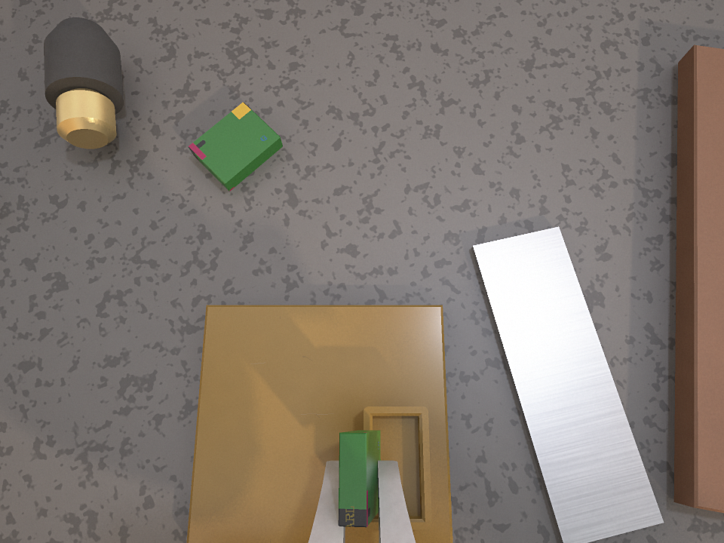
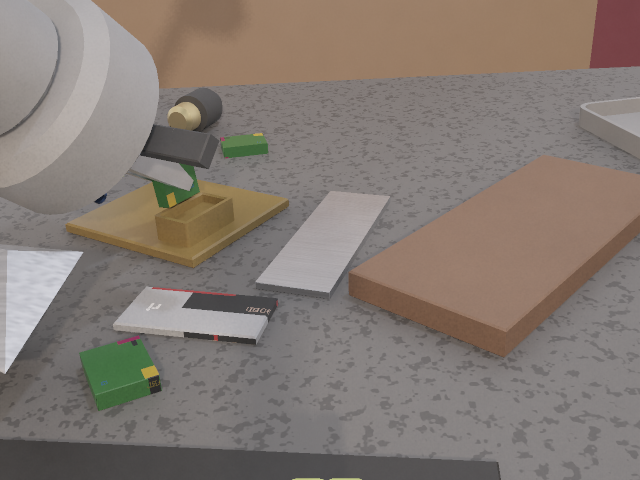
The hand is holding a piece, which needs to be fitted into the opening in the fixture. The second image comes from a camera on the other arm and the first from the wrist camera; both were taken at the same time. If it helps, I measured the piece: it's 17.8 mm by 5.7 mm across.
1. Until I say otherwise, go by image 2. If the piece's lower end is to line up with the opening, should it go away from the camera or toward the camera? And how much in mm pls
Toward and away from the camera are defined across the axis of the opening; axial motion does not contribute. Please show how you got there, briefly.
Leading end at (179, 199), opening at (194, 206)
Gap along the axis ≈ 1.5 mm
Pushed straight in, it lands at (180, 203)
Its miss has a component of 4.4 px away from the camera
Scale that way ≈ 0.98 px/mm
Offset = 4.4 / 0.98 = 4.5 mm
Final answer: 4.5 mm toward
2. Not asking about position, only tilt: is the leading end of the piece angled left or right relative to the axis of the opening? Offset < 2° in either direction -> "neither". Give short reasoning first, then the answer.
Leading end at (179, 199)
10 mm back along its center line: (173, 175)
If it were straight, that would be at (176, 176)
The difference has a component of 3.0 px left
At about 2.62 px/mm, that's 3.0 / 2.62 = 1.1 mm
Its back end leans asin(1.1 / 10) = 6° that way, so its leading end points right
Final answer: right
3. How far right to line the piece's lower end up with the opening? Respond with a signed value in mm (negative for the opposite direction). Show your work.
Leading end at (179, 199), opening at (194, 206)
Gap along the axis ≈ 1.5 mm
Pushed straight in, it lands at (180, 203)
Its miss has a component of 13.4 px left
Scale that way ≈ 2.58 px/mm
Offset = 13.4 / 2.58 = 5.2 mm
Final answer: 5.2
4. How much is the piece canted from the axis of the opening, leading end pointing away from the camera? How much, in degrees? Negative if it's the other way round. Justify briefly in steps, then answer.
If it were straight, the piece would be seen about 68° from end-on
It's seen about 75° from end-on
Its back end leans 75 - 68 = 7° away from the camera, so its leading end points toward the camera
Final answer: -7
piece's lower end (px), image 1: (369, 468)
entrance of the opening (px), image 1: (396, 466)
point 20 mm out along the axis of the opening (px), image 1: (402, 475)
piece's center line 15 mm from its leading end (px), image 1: (359, 474)
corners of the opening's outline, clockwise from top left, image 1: (372, 416), (419, 416), (422, 519), (373, 519)
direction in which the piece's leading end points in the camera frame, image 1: [0.16, 0.27, 0.95]
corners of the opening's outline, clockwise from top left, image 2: (161, 214), (202, 192), (225, 198), (185, 220)
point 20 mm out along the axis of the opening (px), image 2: (188, 157)
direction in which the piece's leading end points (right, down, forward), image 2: [0.18, 0.92, 0.36]
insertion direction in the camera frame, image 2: [0.04, 0.89, 0.45]
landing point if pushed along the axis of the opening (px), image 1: (369, 467)
